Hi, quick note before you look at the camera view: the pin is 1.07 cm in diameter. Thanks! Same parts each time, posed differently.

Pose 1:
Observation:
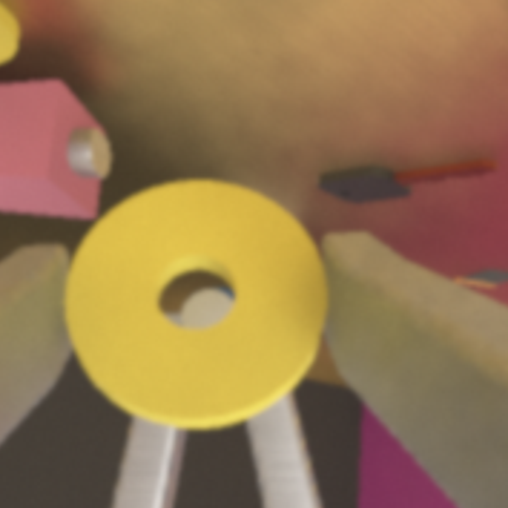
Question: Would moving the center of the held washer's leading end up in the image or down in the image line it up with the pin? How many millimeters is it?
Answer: 0.4 mm up
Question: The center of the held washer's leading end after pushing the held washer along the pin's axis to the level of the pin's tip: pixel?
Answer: (217, 320)
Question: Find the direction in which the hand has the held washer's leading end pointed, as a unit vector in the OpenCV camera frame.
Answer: [0.04, 0.48, 0.88]

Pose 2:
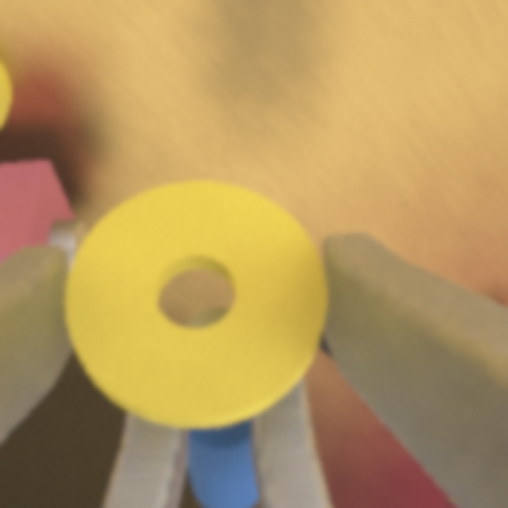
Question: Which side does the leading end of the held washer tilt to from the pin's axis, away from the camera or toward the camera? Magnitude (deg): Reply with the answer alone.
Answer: 0°
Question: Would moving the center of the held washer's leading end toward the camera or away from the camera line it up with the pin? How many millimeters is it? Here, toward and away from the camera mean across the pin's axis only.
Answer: 2.6 mm toward
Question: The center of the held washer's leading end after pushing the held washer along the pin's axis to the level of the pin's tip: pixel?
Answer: (199, 325)
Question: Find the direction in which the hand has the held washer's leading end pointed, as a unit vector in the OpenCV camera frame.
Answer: [0.04, 0.48, 0.88]

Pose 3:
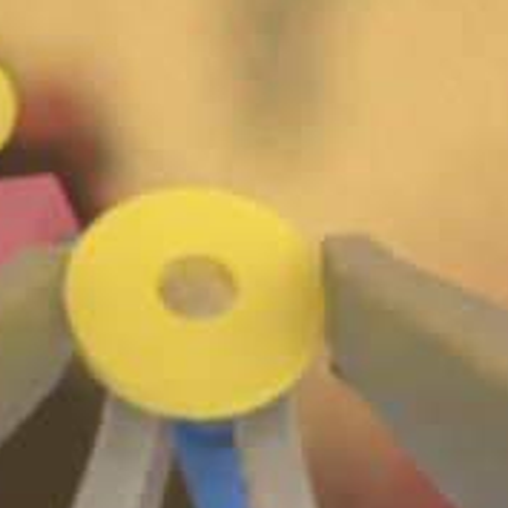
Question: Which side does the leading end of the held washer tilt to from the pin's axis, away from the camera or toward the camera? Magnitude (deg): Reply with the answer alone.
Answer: 3° toward
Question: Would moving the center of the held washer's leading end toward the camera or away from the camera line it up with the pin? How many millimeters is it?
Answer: 2.1 mm toward
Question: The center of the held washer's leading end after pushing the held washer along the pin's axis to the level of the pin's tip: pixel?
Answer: (197, 314)
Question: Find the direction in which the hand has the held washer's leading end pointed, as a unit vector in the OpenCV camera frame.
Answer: [-0.09, 0.61, 0.78]

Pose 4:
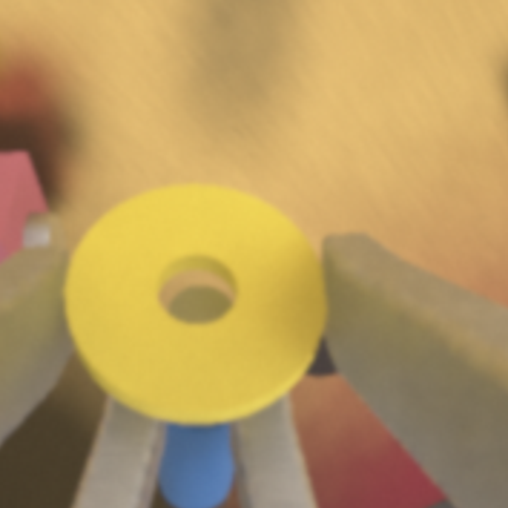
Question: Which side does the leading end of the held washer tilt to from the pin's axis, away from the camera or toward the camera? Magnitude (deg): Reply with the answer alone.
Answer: 2° toward
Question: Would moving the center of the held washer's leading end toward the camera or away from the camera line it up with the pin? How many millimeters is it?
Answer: 1.9 mm away
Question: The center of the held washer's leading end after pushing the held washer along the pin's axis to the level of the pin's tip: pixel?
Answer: (195, 326)
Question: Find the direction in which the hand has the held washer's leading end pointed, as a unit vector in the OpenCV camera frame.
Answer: [-0.05, 0.55, 0.83]

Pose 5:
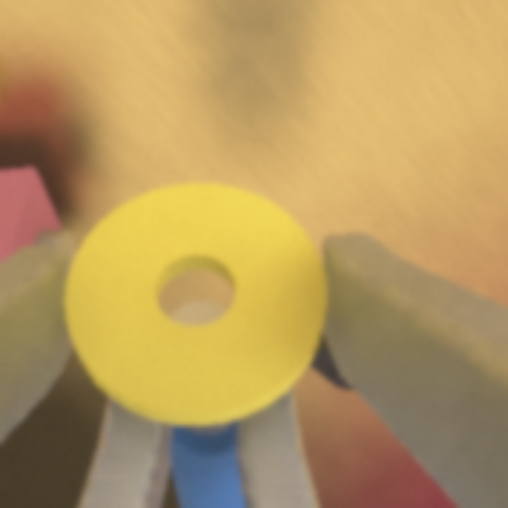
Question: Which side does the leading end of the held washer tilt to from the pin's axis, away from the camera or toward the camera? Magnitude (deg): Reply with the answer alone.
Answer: 0°
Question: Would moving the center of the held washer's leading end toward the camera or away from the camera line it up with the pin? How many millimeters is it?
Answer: 3.8 mm toward
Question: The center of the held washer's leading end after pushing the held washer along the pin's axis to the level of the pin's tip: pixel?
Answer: (197, 310)
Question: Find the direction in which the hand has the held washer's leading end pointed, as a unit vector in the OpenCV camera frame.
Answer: [0.04, 0.52, 0.85]

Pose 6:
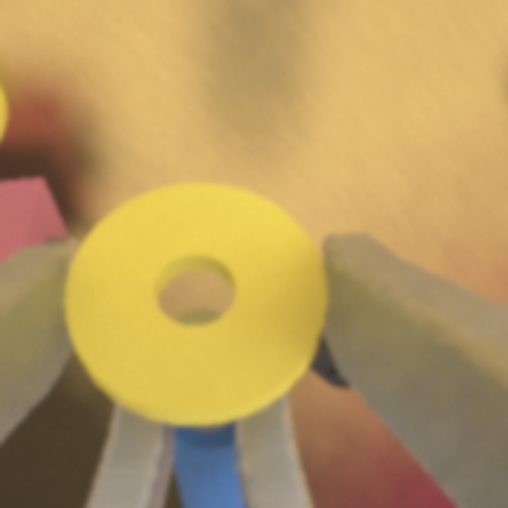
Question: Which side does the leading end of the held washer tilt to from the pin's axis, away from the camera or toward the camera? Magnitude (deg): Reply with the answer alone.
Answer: 0°
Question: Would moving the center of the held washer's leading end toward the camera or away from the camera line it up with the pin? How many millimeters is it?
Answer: 0.1 mm toward
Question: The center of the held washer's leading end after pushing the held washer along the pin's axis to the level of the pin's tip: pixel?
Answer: (200, 338)
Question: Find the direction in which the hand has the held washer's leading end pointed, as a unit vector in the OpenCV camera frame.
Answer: [0.04, 0.53, 0.85]

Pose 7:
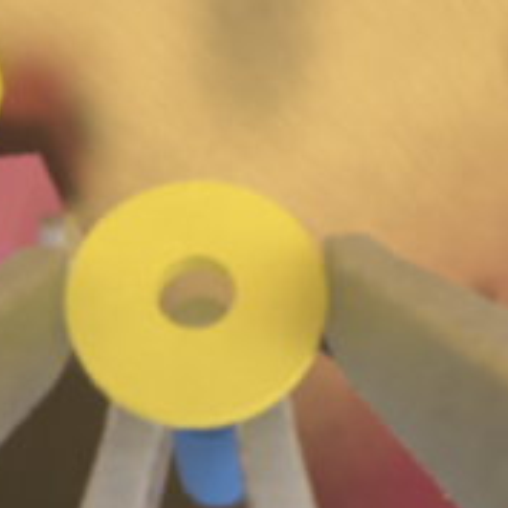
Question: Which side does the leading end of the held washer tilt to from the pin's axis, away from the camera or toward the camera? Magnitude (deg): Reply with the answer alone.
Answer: 0°
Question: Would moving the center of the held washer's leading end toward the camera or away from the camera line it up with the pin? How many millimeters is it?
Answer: 0.0 mm
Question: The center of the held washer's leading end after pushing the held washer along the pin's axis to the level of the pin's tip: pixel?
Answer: (199, 327)
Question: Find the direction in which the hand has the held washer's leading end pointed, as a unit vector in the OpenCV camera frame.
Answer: [0.04, 0.48, 0.88]

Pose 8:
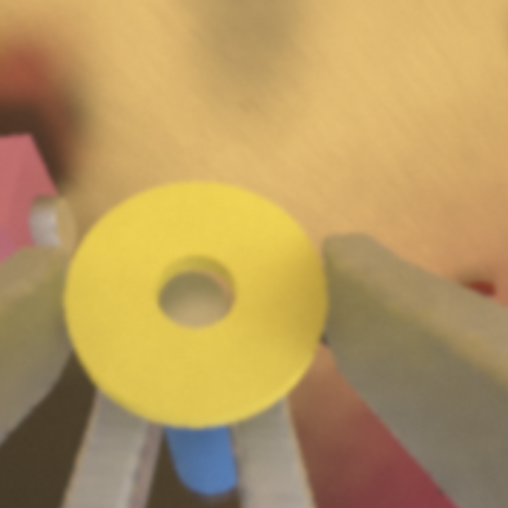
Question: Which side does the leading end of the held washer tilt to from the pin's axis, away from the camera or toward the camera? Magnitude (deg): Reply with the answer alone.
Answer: 1° toward
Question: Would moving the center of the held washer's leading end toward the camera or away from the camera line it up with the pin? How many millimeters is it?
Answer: 1.8 mm away
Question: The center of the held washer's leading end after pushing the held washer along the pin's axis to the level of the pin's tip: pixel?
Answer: (197, 313)
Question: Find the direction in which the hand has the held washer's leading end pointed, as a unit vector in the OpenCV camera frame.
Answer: [0.01, 0.49, 0.87]
